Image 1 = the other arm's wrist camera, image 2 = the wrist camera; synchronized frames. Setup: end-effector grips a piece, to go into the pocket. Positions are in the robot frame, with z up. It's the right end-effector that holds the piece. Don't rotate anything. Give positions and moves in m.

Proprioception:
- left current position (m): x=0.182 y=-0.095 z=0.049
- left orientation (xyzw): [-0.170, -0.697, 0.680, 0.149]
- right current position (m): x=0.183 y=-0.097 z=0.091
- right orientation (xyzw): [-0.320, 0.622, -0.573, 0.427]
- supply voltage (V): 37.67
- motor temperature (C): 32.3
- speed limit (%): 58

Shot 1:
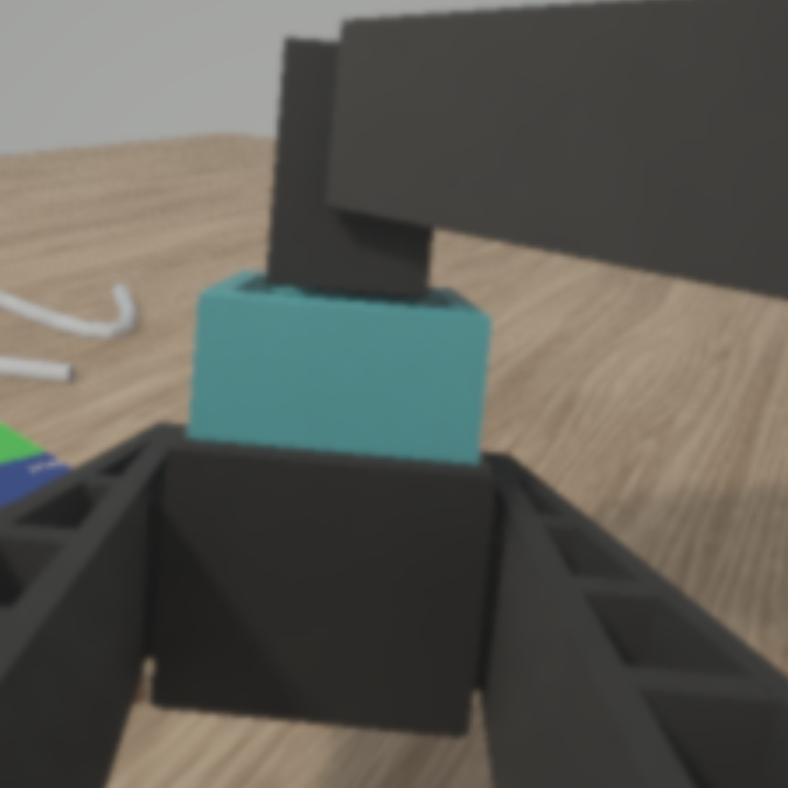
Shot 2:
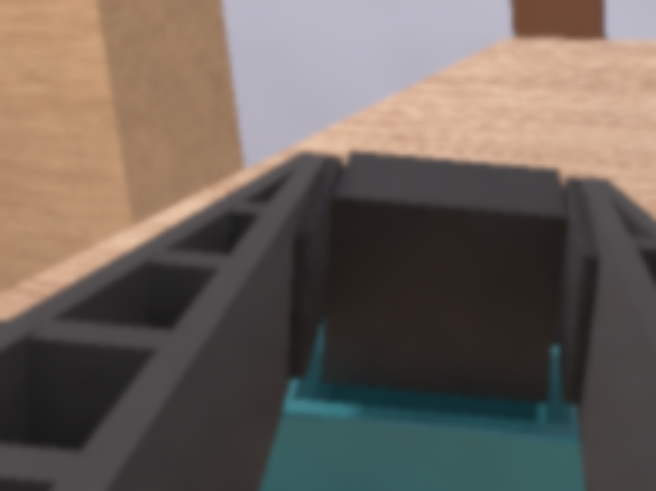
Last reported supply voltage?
37.67 V
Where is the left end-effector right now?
x=0.182 y=-0.095 z=0.049
